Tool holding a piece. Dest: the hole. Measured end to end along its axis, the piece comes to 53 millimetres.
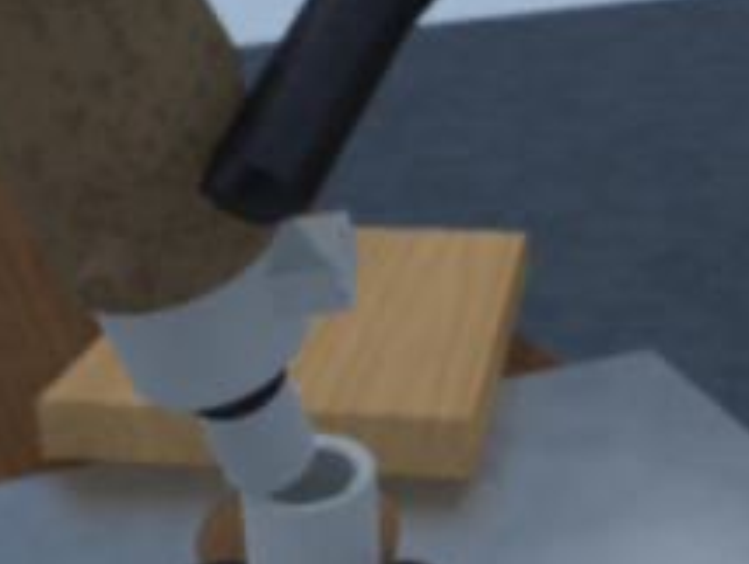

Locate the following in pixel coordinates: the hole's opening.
(308,472)

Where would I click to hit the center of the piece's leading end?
(271,457)

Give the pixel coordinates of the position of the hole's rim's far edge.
(305,445)

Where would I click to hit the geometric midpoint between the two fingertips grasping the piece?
(121,175)

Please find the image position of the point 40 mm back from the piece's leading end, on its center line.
(113,99)

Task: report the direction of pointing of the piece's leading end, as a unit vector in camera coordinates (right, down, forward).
[0.16, 0.81, 0.57]

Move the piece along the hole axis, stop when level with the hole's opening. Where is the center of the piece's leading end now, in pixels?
(273,477)

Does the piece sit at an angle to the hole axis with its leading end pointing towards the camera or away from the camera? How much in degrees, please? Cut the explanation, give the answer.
Away, 14.1 degrees
